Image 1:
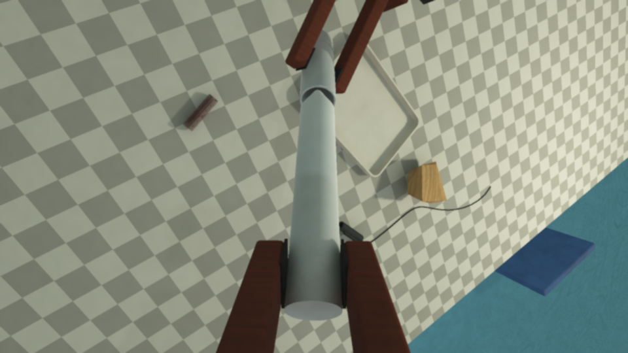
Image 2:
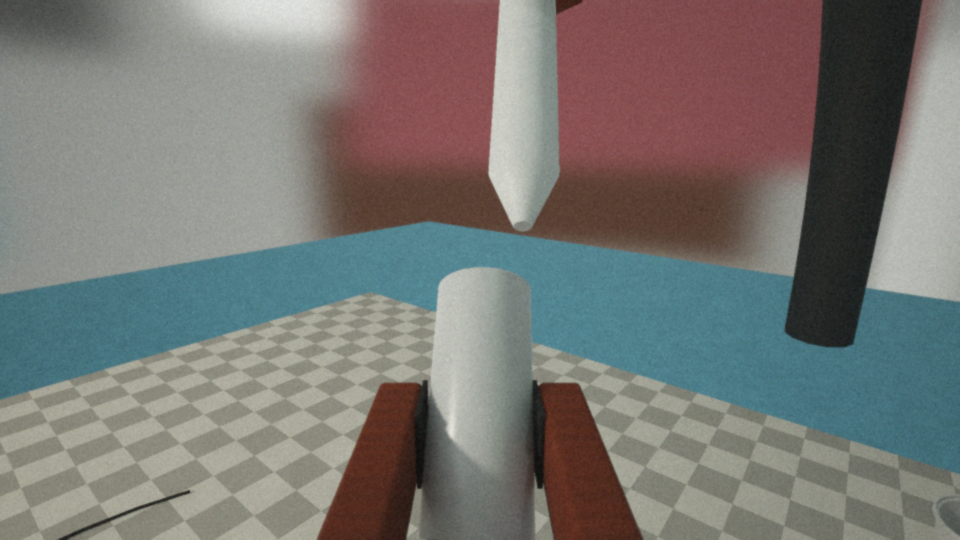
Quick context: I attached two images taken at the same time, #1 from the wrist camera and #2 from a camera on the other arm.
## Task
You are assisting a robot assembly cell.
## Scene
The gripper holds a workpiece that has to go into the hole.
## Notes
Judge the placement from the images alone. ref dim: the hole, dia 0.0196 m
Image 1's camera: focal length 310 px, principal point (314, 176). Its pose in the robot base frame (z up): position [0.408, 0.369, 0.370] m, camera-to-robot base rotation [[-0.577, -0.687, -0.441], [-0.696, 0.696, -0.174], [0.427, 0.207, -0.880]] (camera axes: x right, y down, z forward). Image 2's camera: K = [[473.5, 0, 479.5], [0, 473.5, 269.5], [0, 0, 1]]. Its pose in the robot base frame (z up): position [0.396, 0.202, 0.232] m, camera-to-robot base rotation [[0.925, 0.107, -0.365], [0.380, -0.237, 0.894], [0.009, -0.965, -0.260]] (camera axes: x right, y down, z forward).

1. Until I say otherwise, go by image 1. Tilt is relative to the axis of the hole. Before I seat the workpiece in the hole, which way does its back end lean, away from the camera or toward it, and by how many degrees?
Toward the camera, by 2 degrees.
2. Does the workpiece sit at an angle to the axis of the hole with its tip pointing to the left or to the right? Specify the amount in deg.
1 degree right
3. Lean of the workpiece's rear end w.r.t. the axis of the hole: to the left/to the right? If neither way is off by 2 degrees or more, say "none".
none
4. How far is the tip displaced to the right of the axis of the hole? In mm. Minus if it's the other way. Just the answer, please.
0
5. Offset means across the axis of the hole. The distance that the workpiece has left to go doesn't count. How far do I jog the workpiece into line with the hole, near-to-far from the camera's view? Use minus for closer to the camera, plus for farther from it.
+13 mm
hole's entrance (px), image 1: (317, 101)
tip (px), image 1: (317, 93)
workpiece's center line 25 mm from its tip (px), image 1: (317, 122)
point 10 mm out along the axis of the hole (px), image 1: (317, 111)
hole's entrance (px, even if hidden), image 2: (484, 288)
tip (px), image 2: (522, 226)
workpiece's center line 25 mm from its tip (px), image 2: (524, 144)
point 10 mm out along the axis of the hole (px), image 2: (485, 253)
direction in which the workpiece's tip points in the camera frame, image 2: [-0.06, 0.88, -0.46]
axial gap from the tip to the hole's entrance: 11 mm
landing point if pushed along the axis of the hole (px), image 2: (523, 268)
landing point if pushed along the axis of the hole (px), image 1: (317, 81)
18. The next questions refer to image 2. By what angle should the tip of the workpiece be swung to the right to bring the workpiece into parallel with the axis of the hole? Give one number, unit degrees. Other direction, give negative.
2
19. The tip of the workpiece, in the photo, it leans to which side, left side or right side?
left
